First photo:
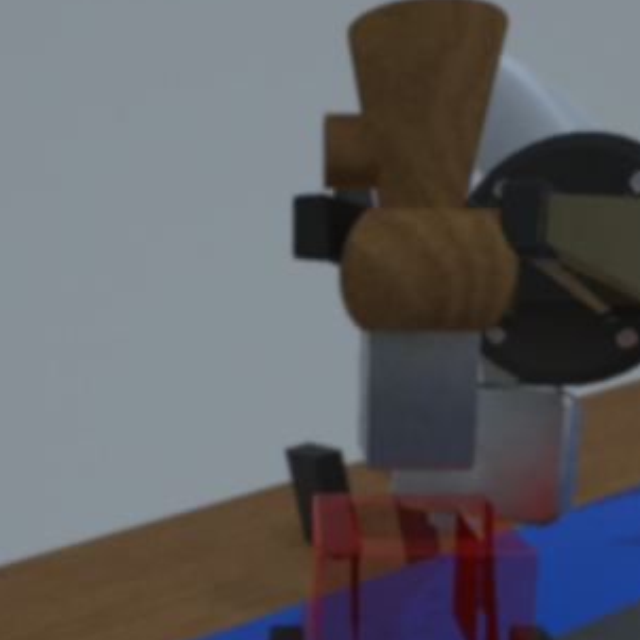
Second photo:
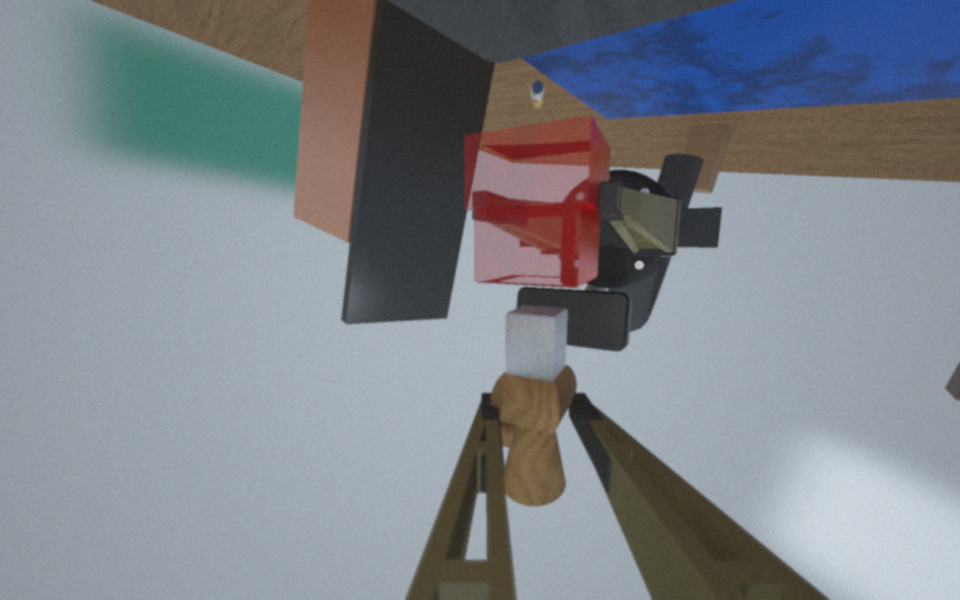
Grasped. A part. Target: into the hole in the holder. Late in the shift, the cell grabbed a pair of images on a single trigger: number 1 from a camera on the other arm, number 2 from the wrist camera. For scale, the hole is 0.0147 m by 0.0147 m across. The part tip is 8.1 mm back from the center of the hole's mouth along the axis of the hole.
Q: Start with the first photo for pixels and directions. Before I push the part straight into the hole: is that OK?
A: Yes. It's lined up and straight, so guide it straight in.
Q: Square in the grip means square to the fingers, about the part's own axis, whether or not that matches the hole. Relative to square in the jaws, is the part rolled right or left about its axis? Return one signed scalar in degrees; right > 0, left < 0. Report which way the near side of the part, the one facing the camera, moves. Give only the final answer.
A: 27
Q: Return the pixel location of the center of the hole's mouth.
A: [412, 518]
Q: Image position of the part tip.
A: [412, 458]
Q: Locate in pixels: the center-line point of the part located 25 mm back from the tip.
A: [418, 258]
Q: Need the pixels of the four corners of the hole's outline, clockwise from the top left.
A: [351, 503], [456, 503], [482, 537], [360, 537]
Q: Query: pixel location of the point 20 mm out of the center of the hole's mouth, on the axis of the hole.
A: [416, 365]
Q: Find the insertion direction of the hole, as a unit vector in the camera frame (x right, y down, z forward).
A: [0.00, 0.98, 0.20]
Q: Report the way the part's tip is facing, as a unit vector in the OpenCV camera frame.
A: [0.00, 0.98, 0.20]
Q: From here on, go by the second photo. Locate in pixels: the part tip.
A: [537, 310]
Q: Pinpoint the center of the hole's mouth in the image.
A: [539, 280]
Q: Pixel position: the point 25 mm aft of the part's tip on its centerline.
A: [535, 398]
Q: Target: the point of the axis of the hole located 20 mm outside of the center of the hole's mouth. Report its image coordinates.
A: [537, 353]
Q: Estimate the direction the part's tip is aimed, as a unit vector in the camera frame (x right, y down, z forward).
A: [0.00, -0.99, -0.17]
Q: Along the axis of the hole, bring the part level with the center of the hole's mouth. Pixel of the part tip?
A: [538, 280]
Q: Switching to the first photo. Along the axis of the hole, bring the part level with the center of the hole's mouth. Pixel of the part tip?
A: [410, 519]
